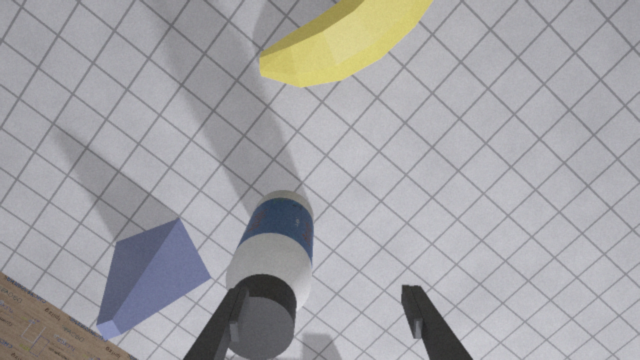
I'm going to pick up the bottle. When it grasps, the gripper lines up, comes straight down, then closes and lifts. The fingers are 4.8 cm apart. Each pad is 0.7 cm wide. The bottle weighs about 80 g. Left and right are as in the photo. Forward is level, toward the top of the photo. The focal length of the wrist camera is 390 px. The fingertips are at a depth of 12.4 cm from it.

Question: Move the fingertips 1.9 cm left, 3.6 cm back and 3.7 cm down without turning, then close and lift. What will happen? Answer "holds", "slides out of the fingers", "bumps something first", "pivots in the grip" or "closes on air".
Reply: slides out of the fingers
